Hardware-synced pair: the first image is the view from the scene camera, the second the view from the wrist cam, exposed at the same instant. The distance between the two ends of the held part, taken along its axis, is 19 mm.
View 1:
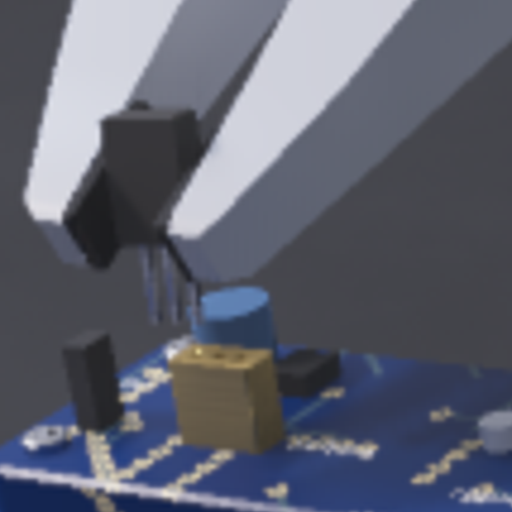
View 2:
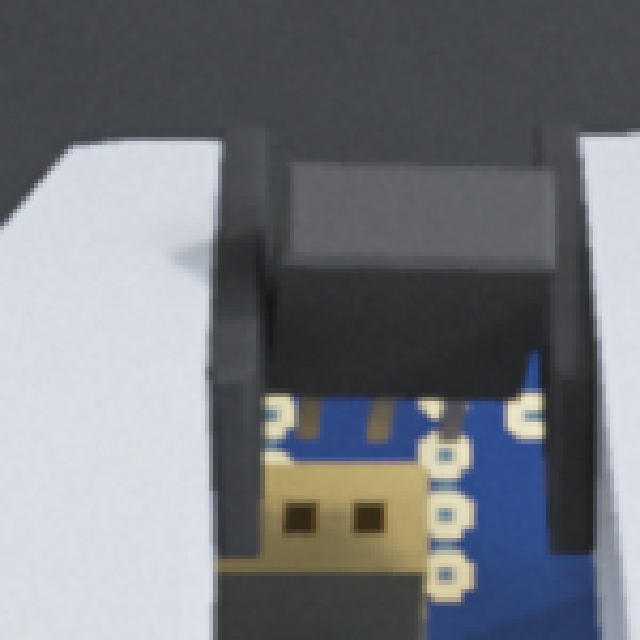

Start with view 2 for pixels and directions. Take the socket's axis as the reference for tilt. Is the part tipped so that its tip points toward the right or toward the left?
Its tip points toward the left.
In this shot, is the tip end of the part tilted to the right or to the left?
It's tilted to the left.
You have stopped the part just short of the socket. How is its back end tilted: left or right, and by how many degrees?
Right, 3°
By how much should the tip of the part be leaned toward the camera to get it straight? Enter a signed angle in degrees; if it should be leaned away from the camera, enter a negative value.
6°
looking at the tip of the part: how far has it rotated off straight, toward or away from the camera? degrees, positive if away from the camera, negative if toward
+6°
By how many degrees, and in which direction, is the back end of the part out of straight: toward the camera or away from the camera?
6°, toward the camera
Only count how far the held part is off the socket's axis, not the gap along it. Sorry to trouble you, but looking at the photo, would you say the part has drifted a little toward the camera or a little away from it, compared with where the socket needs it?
away
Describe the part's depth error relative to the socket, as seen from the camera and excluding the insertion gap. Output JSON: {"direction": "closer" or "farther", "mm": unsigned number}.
{"direction": "farther", "mm": 1.6}
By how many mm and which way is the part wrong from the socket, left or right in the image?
2.8 mm right
